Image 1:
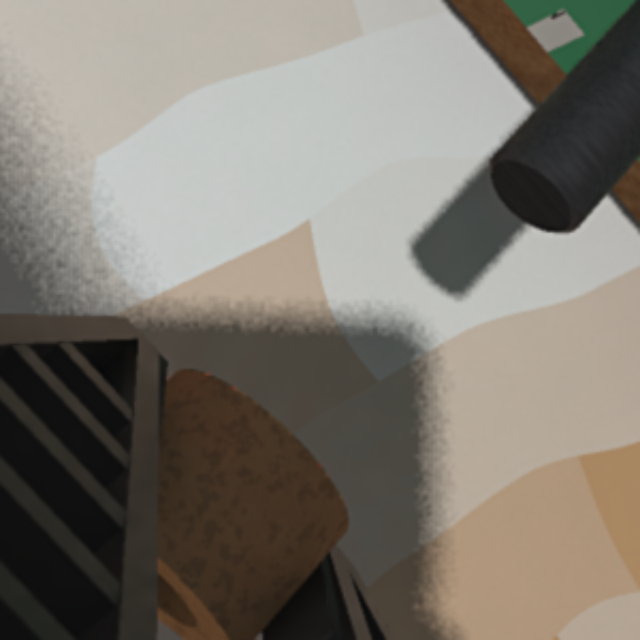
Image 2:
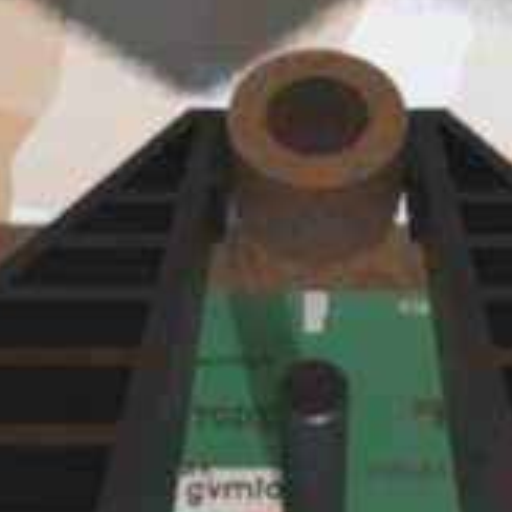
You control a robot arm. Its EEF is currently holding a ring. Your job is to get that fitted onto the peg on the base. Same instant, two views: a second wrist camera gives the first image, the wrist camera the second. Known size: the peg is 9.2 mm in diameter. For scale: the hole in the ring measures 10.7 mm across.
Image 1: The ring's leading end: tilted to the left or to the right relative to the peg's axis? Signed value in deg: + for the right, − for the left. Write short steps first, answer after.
Leading end at (260, 451)
10 mm back along its center line: (176, 543)
If it were straight, that would be at (176, 543)
The difference has a component of 0.0 px to the left
At about 13.05 px/mm, that's 0.0 / 13.05 = 0.0 mm
Its back end leans asin(0.0 / 10) = 0° that way
Final answer: 0
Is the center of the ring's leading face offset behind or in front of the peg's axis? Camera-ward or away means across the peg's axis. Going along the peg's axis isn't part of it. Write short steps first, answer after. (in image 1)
Image 1: leading end at (260, 451), peg at (530, 197)
Image 2: leading end at (317, 196), peg at (313, 388)
Let g be the gap along the axis, d the offset away from image 1's camera, and s the offset to the right in image 1
s ≈ -2.5 mm
In image 1 it looks 29.1 mm out along the axis: 0.86 g + 0.51 d + 0.01 s = 29.1
In image 2 it looks 20.7 mm out along the axis: 0.48 g + 0.84 d - 0.24 s = 20.7
Solving: g = 29.8 mm, d = 6.9 mm
Final answer: behind
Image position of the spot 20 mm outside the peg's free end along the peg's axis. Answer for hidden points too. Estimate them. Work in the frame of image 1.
(381, 363)
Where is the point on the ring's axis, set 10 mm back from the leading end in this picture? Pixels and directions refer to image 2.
(317, 138)
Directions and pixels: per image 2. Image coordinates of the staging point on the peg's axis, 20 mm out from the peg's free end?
(312, 300)
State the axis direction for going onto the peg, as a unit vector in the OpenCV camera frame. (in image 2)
[0.00, 0.62, 0.79]
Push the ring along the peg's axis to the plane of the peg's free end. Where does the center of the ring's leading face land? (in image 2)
(317, 337)
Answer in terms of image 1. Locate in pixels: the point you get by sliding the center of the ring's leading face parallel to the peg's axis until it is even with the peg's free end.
(481, 207)
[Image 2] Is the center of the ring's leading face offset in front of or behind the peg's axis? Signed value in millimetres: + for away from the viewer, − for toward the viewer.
7.2
